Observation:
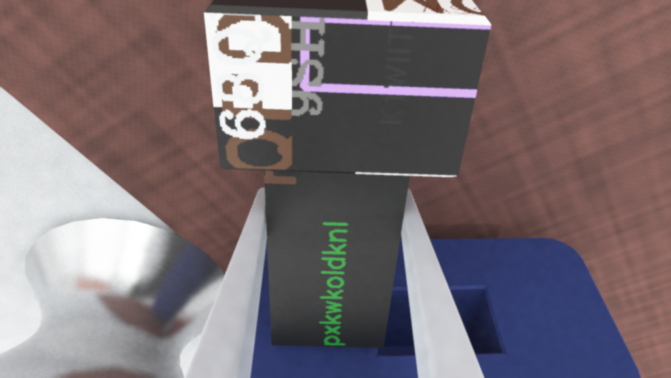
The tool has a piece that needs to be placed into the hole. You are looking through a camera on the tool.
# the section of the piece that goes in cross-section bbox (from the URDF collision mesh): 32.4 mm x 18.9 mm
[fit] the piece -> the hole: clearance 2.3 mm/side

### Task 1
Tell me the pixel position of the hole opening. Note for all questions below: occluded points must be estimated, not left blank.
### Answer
(434, 318)

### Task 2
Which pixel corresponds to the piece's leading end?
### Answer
(327, 323)

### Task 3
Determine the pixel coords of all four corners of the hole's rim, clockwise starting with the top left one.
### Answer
(372, 289), (484, 287), (503, 351), (378, 353)

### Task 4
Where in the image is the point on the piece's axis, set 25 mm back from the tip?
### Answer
(330, 263)

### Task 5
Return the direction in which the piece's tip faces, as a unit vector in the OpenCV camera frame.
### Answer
[-0.04, 0.82, 0.58]

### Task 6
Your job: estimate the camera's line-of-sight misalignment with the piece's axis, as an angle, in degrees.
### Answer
40

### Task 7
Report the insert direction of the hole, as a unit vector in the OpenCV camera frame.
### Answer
[0.00, 0.75, 0.66]

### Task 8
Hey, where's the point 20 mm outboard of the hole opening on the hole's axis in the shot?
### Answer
(443, 278)

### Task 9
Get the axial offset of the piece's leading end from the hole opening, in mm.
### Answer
1.7

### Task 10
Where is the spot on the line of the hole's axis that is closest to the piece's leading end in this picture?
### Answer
(435, 315)

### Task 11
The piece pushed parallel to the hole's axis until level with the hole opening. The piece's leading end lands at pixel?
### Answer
(327, 326)

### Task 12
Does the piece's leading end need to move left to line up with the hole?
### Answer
No

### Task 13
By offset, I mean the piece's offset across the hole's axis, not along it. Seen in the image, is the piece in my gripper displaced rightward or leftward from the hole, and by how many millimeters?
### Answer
Leftward, 32.4 mm

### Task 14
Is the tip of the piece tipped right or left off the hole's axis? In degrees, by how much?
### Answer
1° left

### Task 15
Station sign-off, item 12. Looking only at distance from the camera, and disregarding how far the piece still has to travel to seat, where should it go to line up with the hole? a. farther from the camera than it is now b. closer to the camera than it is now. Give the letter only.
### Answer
a

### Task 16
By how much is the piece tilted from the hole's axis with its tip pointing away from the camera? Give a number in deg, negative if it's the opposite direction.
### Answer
-7

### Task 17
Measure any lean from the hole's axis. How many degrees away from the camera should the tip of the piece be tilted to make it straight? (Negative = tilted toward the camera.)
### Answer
7°
